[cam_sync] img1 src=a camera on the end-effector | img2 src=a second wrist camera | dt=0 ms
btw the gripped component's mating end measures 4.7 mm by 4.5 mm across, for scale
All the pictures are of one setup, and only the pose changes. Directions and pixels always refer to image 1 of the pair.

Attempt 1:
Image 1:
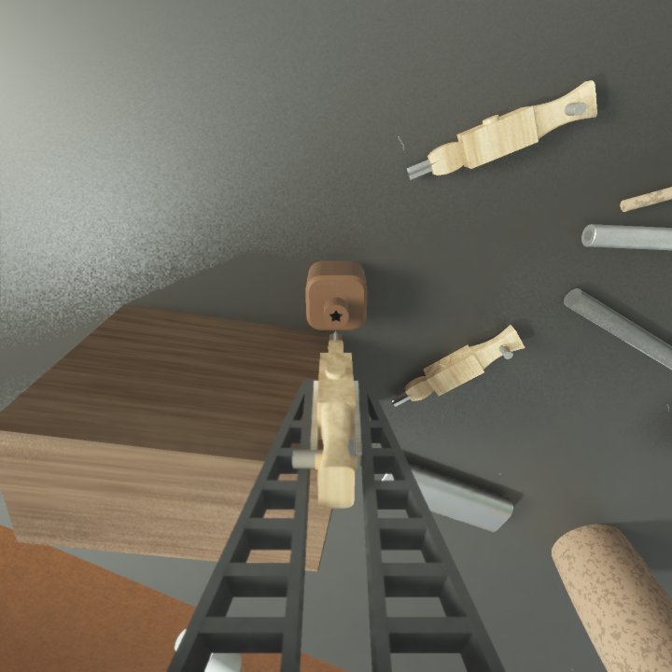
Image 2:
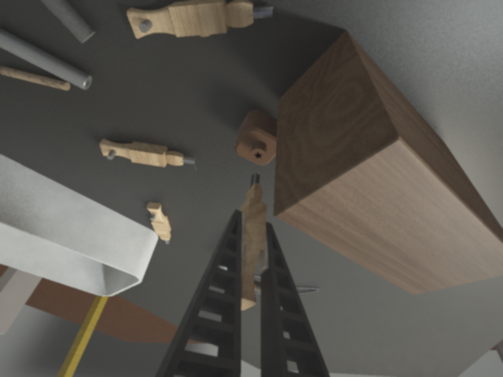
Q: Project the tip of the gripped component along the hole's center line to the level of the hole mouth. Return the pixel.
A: (335, 316)

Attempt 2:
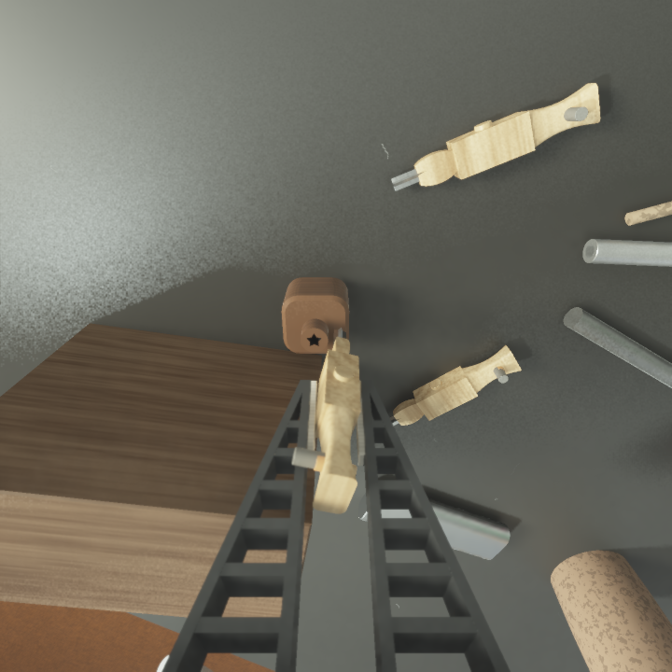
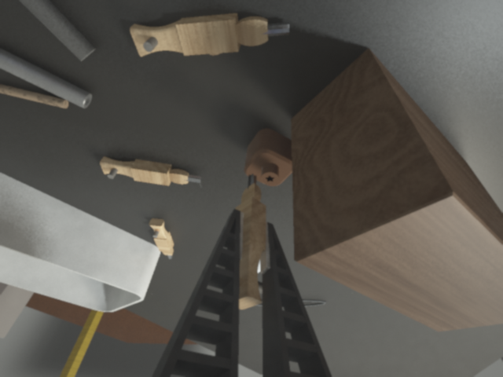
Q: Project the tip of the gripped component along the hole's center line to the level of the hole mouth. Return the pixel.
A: (339, 332)

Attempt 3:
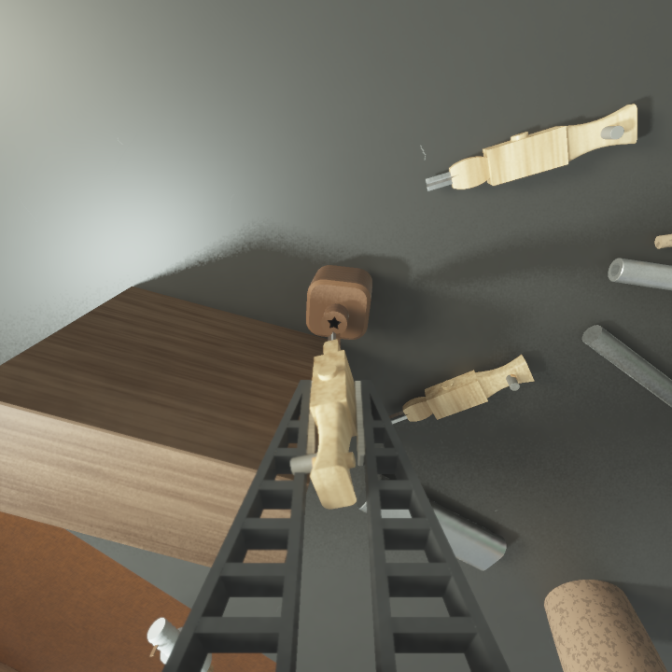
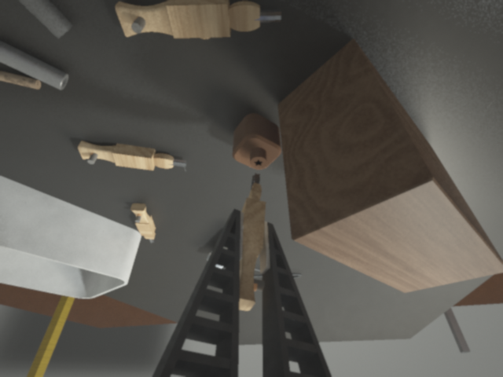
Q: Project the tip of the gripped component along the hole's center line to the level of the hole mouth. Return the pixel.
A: (337, 324)

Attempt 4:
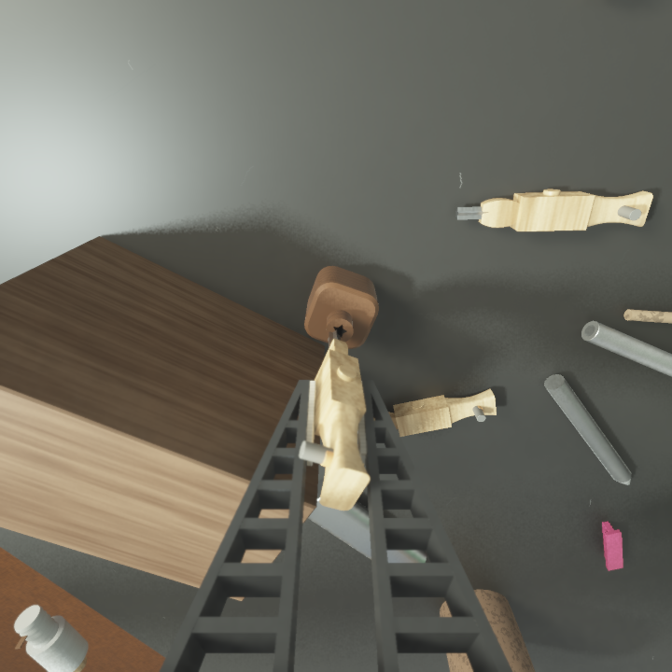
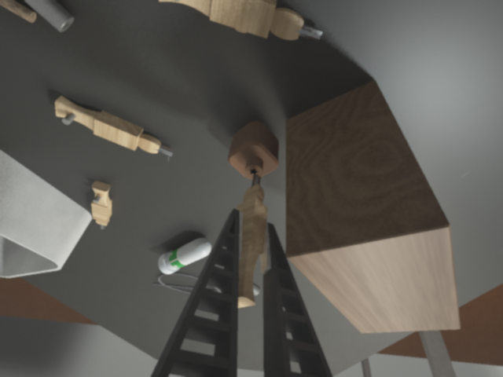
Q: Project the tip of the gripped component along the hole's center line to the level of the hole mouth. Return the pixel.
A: (333, 331)

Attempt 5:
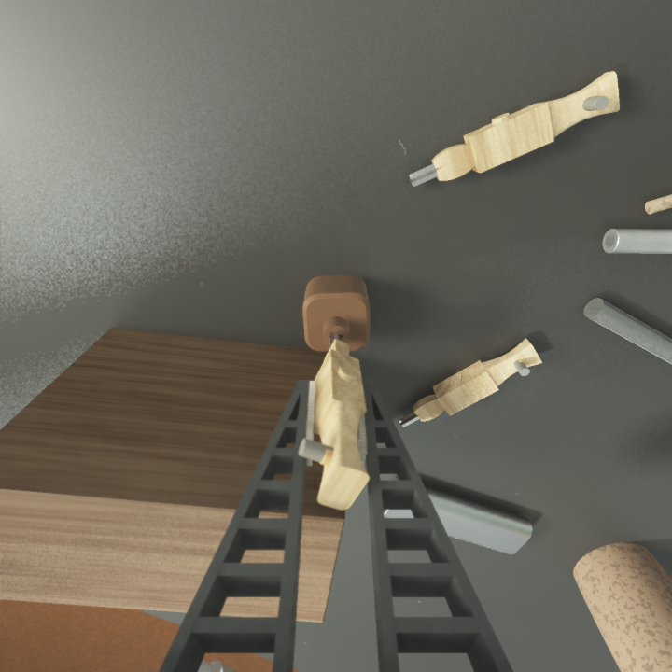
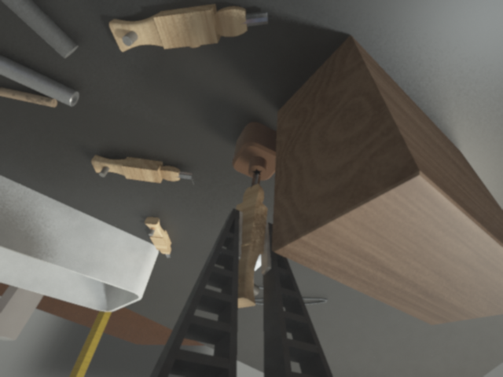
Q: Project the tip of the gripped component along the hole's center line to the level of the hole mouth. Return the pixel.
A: (334, 334)

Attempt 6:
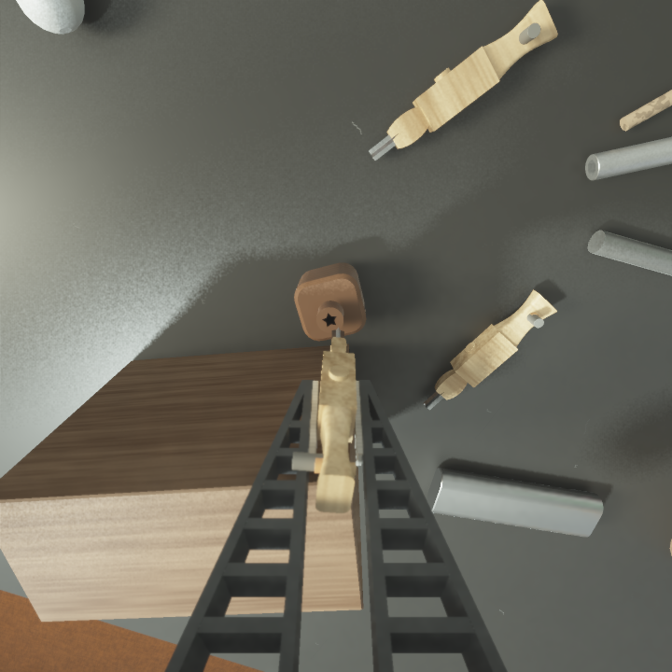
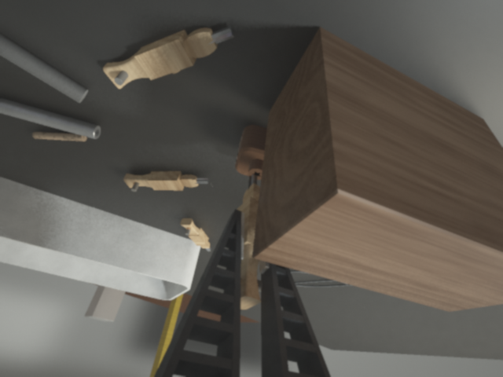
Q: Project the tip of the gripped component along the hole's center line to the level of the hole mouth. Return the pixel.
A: (338, 327)
